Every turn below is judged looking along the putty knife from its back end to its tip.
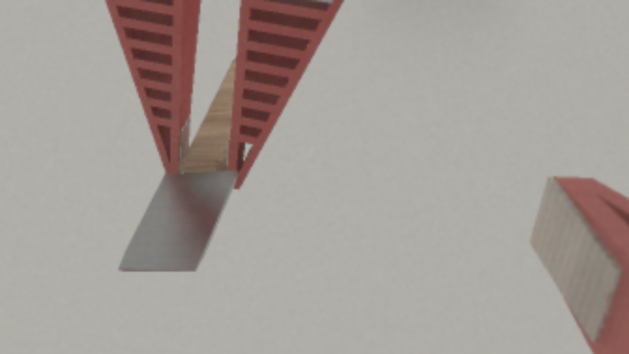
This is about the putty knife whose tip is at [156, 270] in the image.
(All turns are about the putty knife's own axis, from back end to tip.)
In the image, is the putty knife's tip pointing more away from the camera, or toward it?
toward
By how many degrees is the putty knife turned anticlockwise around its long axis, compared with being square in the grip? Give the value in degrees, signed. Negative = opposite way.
-17
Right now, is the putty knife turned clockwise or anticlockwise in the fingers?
clockwise
